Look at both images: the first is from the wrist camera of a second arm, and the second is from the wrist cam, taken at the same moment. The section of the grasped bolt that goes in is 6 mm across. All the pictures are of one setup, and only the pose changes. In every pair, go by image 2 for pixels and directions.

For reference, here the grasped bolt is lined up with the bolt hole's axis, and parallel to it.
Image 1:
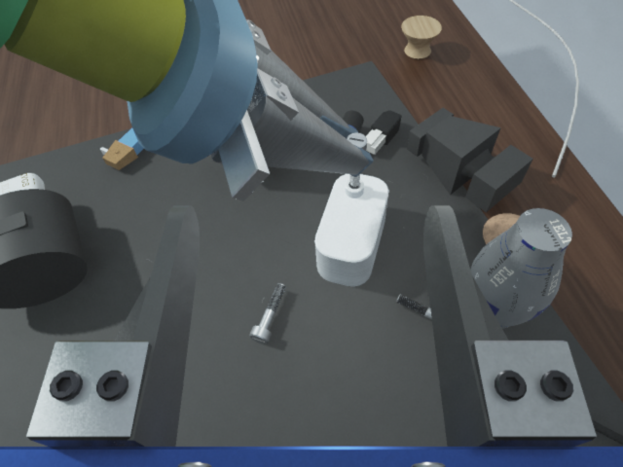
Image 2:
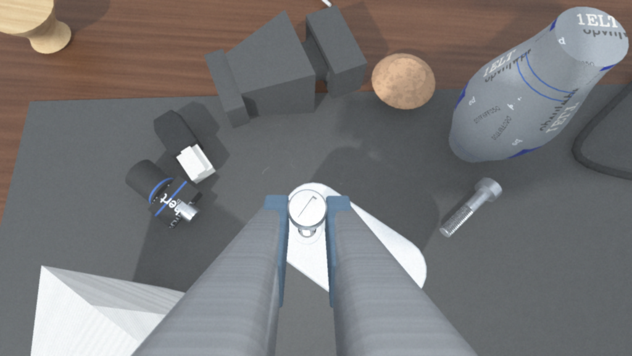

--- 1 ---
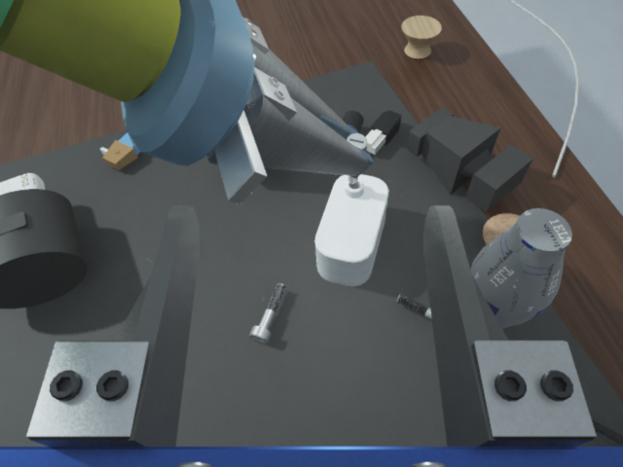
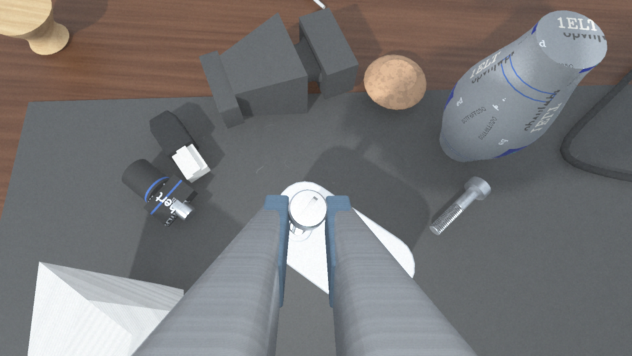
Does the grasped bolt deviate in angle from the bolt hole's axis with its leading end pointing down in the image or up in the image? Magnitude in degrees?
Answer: 1 degree up
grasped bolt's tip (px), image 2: (298, 227)
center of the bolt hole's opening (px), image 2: (298, 226)

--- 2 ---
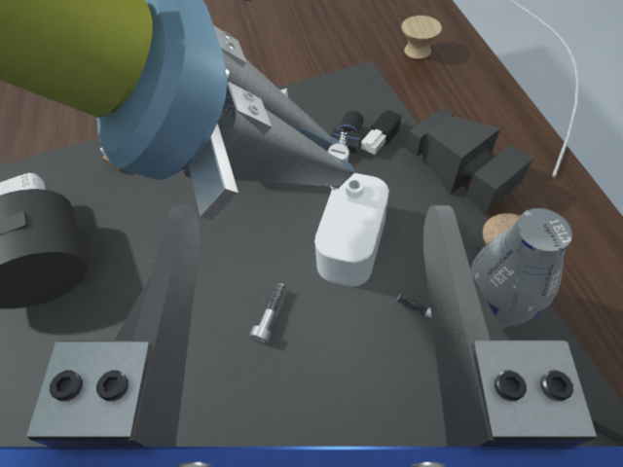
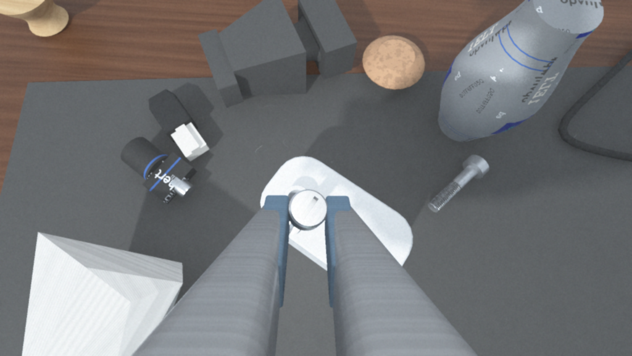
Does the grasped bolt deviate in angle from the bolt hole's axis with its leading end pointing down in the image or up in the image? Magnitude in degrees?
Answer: 0 degrees
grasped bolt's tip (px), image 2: (293, 227)
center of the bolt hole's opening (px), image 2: (296, 198)

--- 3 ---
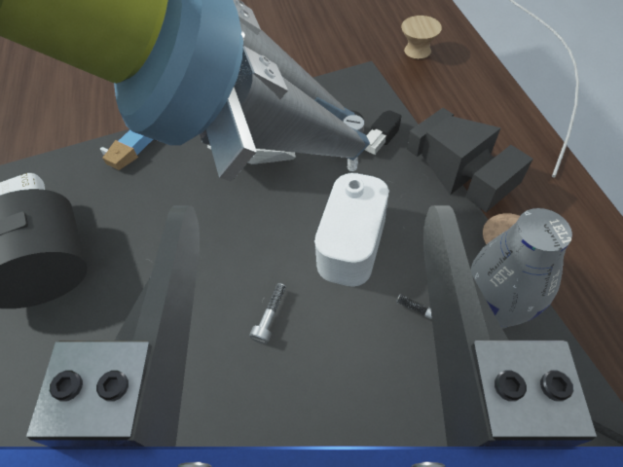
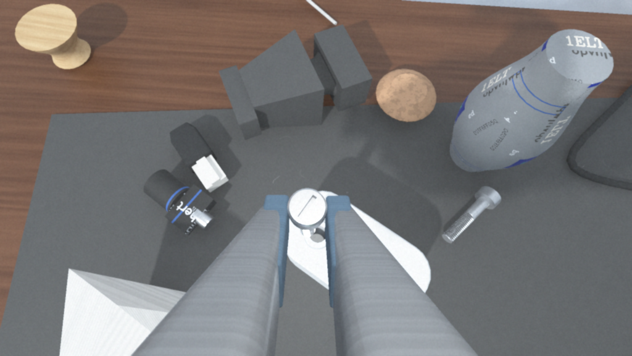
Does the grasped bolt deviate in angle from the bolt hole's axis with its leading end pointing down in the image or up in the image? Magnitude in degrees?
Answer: 0 degrees
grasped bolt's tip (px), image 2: (307, 229)
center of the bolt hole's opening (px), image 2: (317, 233)
